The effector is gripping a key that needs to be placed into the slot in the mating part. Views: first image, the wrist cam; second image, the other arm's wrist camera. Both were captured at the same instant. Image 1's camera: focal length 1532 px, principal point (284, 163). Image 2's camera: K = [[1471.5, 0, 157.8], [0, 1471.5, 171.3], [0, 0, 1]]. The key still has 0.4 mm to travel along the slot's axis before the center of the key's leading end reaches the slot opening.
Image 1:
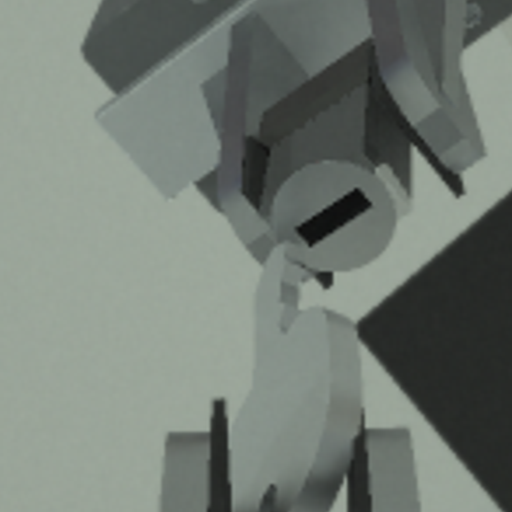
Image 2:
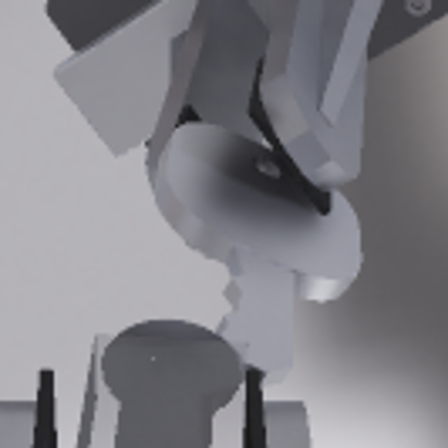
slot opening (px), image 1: (333, 217)
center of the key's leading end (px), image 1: (279, 257)
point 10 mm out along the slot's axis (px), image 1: (330, 257)
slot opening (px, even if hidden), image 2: (171, 371)
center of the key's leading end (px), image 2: (251, 375)
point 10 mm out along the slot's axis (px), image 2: (177, 307)
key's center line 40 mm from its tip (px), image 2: (260, 186)
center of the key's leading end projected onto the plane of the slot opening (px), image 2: (251, 378)
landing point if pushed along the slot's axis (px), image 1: (279, 256)

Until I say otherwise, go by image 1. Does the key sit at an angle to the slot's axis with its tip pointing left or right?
left

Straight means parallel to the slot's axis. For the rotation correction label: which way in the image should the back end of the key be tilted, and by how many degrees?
Left, 5°

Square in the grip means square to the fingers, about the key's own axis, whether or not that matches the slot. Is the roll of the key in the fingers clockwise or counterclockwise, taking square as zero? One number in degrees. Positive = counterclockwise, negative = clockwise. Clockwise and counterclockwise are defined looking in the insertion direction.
-27

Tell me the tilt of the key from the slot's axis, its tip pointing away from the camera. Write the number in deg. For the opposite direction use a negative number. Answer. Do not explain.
-6

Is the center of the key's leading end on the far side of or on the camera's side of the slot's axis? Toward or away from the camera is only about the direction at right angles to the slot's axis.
far side

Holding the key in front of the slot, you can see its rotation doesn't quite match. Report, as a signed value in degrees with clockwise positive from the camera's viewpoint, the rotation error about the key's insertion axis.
-25 degrees

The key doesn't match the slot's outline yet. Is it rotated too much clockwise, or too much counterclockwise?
It's rotated too much counterclockwise.

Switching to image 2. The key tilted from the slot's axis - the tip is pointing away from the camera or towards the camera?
towards

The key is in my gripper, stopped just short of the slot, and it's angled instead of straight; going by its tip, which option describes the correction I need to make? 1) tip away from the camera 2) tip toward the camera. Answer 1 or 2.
1
